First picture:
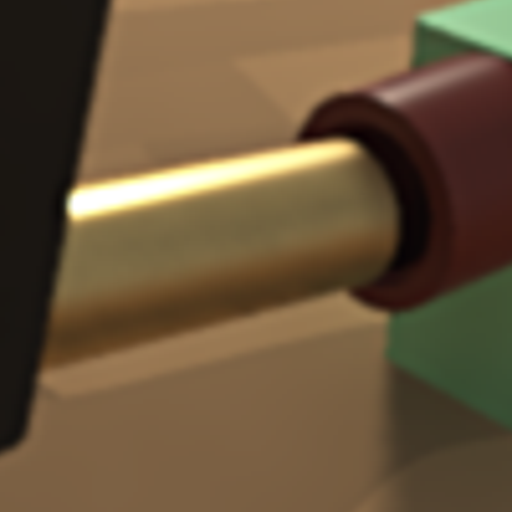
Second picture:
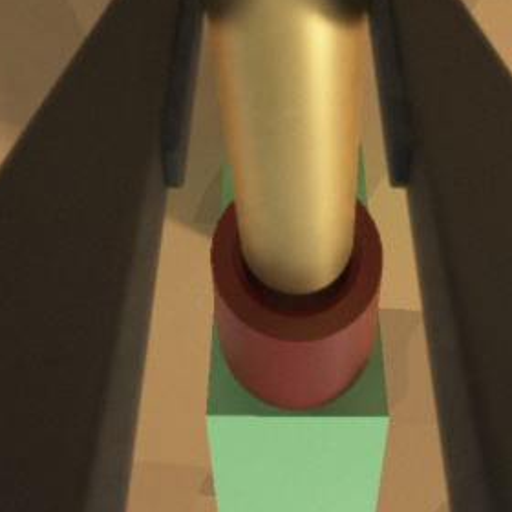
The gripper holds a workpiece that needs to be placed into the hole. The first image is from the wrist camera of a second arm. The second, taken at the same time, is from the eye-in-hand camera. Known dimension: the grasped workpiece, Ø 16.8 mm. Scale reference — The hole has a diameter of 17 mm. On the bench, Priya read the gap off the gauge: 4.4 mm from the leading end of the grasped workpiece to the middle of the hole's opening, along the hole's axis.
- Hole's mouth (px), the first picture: (369, 205)
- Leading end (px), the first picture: (341, 215)
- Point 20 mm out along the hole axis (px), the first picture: (237, 255)
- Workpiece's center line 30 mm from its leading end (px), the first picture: (138, 260)
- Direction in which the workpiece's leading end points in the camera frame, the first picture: [0.72, -0.23, 0.66]
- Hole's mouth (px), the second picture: (296, 249)
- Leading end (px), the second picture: (296, 232)
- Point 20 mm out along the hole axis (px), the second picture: (297, 167)
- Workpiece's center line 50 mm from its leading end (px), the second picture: (287, 27)
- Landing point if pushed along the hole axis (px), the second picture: (296, 249)
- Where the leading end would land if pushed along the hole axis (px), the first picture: (369, 204)
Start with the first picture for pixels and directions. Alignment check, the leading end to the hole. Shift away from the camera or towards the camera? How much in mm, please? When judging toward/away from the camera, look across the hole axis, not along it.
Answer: 0.0 mm
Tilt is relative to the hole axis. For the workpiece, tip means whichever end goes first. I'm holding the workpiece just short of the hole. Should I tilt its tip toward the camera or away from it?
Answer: Toward the camera.
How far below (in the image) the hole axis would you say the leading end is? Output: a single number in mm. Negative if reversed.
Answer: 0.0
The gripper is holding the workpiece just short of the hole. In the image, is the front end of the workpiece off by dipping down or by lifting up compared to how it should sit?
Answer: down
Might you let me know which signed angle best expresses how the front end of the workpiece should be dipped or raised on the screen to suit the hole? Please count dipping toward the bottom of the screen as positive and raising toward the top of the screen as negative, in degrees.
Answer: -5.8°
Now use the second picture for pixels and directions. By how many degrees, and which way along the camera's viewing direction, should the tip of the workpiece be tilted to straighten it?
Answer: 8.2° toward the camera
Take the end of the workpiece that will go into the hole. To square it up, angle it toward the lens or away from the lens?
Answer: Toward the lens
